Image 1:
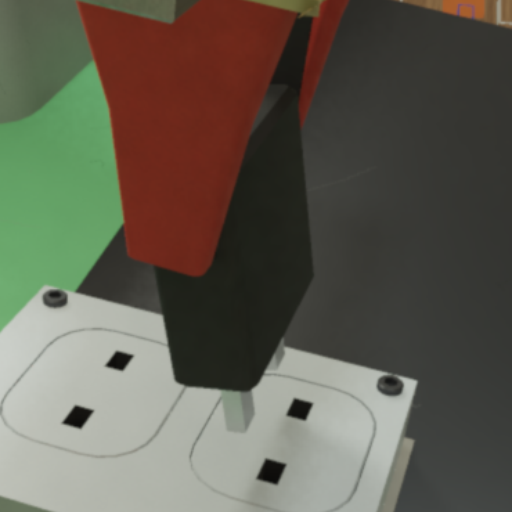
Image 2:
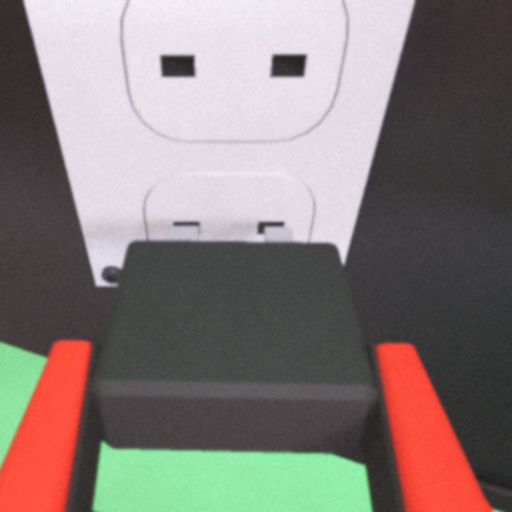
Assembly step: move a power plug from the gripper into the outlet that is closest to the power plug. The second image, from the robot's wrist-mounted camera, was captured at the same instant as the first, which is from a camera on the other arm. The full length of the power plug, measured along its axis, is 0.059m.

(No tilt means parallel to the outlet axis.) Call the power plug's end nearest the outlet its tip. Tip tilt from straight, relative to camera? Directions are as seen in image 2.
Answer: 12° away from the camera.
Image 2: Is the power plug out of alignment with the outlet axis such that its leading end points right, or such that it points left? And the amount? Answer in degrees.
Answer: right, 1°
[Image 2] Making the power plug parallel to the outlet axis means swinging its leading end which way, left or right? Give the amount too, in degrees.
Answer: left, 1°
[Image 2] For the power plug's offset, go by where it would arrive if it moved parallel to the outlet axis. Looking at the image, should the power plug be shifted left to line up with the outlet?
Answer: Yes
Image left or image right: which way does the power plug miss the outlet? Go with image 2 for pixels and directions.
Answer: Image right
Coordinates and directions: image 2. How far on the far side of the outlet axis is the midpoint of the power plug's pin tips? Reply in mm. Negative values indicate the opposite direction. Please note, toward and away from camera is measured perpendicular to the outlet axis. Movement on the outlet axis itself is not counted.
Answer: -7.5
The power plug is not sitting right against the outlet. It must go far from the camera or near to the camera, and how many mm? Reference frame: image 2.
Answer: Far from the camera, by 7.5 mm.
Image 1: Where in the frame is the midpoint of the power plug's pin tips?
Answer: (257, 392)
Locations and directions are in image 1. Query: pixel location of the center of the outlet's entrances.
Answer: (286, 439)
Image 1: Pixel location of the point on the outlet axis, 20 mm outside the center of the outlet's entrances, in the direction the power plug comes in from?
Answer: (297, 363)
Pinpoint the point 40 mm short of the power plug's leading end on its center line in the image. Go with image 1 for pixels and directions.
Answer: (234, 220)
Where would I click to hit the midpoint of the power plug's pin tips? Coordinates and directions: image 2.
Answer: (231, 232)
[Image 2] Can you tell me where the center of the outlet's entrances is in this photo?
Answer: (228, 228)
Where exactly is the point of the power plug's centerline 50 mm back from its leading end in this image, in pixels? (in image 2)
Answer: (231, 385)
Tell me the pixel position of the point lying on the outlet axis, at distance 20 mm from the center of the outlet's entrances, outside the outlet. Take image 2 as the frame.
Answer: (229, 285)
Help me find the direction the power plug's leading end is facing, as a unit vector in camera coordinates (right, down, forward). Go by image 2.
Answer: [0.03, -0.66, 0.75]
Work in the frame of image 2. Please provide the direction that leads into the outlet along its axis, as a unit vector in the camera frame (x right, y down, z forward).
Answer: [0.01, -0.80, 0.60]
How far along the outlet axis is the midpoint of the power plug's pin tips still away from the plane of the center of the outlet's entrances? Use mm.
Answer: 9.8 mm
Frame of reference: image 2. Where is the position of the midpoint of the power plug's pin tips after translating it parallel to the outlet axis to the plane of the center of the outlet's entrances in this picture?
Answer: (230, 205)
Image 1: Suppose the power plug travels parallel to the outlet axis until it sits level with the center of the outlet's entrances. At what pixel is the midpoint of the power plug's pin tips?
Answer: (253, 428)
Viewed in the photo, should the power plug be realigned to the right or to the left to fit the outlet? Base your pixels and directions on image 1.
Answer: Right
